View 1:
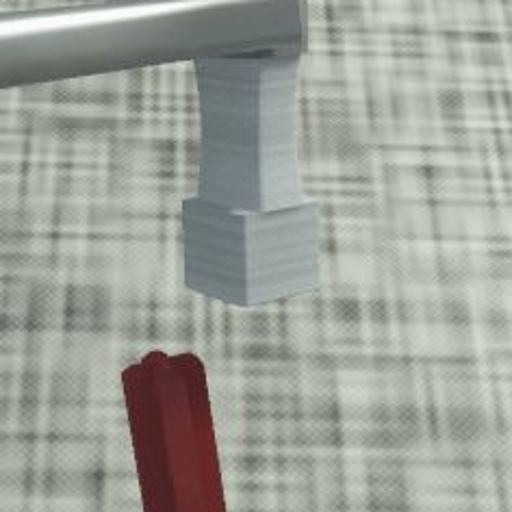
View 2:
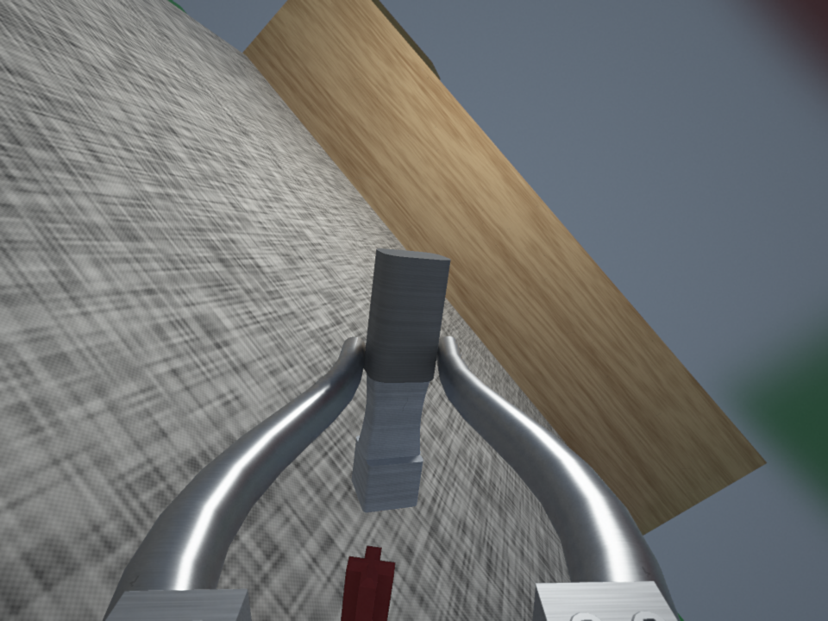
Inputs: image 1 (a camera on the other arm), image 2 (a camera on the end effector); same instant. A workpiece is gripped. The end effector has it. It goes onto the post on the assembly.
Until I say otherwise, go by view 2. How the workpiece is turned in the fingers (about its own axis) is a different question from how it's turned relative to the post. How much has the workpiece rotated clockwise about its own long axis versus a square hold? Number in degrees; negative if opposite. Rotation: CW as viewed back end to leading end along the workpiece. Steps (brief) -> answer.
Across its leading end, its midline runs from (356, 495) to (408, 489)
Square in the fingers, that would run from (356, 489) to (410, 495)
So it's rolled about 19° counterclockwise
=> -19

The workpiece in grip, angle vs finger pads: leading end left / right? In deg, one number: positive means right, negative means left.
-7

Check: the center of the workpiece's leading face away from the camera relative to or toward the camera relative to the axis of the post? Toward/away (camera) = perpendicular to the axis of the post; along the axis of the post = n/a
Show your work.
View 2: leading end at (383, 492), post at (371, 561)
View 1: leading end at (252, 288), post at (160, 359)
Let g be the gap along the axis, d the offset away from view 2's camera, and s the offset to the right in view 2
s ≈ 0.9 mm
In view 2 it looks 23.1 mm out along the axis: 0.66 g + 0.75 d = 23.1
In view 1 it looks 11.4 mm out along the axis: 0.94 g + 0.07 d - 0.33 s = 11.4
Solving: g = 10.9 mm, d = 21.2 mm
=> Away

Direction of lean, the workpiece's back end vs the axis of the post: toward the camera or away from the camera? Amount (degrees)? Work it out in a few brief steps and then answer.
Leading end at (383, 492)
50 mm back along its center line: (398, 368)
If it were straight, that would be at (398, 375)
The difference has a component of 7.6 px away from the camera
At about 1.33 px/mm, that's 7.6 / 1.33 = 5.7 mm
Its back end leans asin(5.7 / 50) = 7° that way, so its leading end points toward the camera
=> 7° away

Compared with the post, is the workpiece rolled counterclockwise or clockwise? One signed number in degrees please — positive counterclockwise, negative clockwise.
+22

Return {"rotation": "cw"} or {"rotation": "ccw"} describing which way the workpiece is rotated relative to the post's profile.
{"rotation": "ccw"}
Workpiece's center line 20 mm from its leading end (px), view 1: (249, 193)
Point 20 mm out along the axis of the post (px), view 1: (145, 267)
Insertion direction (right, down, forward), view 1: [0.15, 0.96, 0.23]
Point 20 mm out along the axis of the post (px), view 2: (377, 515)
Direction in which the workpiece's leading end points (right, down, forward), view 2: [-0.13, 0.97, 0.21]
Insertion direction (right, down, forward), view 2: [-0.13, 0.94, 0.32]
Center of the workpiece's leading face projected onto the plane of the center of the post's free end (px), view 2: (380, 515)
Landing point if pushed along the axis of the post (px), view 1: (259, 338)
